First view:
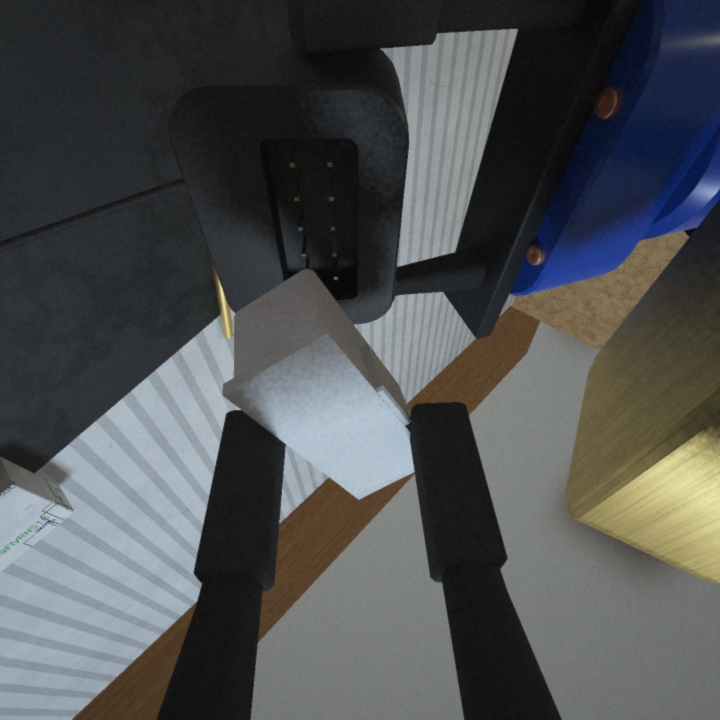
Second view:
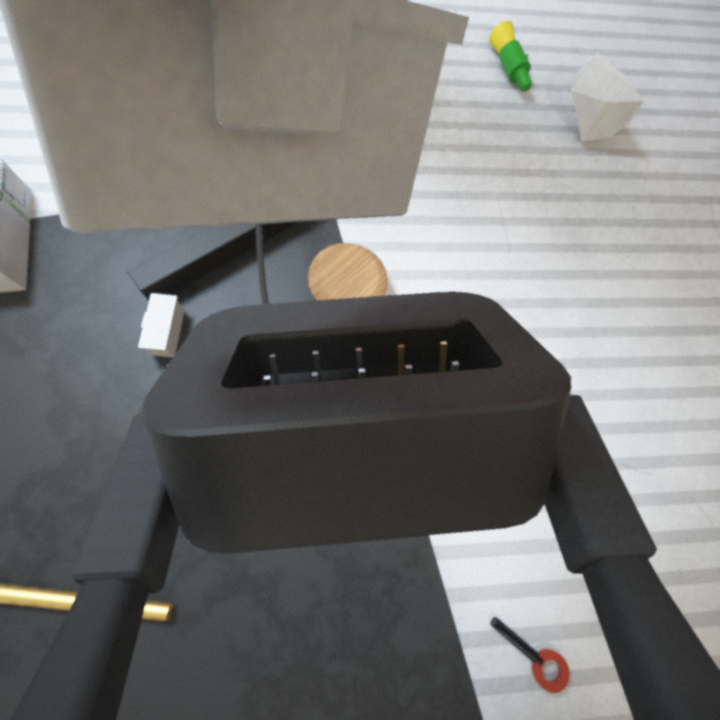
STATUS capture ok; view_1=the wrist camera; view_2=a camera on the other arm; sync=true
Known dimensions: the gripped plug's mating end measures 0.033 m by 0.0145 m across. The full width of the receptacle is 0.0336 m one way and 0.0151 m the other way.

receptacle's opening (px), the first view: (316, 233)
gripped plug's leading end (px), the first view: (326, 356)
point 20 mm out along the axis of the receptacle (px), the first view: (311, 315)
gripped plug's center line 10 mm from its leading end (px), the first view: (336, 396)
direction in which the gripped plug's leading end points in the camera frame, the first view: [-0.21, -0.66, 0.72]
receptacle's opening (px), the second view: (359, 349)
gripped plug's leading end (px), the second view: (247, 196)
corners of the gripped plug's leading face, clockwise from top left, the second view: (53, 173), (348, 174), (411, 216), (64, 235)
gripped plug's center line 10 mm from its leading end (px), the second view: (246, 82)
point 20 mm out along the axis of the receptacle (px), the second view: (350, 184)
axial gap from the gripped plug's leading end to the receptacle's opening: 20 mm
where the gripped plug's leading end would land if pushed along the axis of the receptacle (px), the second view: (274, 361)
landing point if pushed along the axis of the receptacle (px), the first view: (328, 279)
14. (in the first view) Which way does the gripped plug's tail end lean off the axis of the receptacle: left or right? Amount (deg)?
10° right
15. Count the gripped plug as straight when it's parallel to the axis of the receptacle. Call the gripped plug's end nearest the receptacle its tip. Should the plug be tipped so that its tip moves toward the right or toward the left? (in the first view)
Its tip should move toward the right.
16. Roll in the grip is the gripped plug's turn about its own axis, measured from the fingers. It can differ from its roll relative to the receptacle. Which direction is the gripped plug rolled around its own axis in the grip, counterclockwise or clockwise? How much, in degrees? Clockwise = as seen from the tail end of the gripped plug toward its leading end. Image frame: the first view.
29° counterclockwise
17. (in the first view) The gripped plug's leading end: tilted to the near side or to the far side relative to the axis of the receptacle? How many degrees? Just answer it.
13° to the far side
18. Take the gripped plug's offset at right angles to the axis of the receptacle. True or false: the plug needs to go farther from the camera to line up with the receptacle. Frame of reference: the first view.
False
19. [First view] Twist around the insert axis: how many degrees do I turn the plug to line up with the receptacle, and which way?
28°, clockwise
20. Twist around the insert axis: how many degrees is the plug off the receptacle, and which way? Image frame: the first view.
28°, counterclockwise
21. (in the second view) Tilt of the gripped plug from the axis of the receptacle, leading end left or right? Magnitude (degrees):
11° left
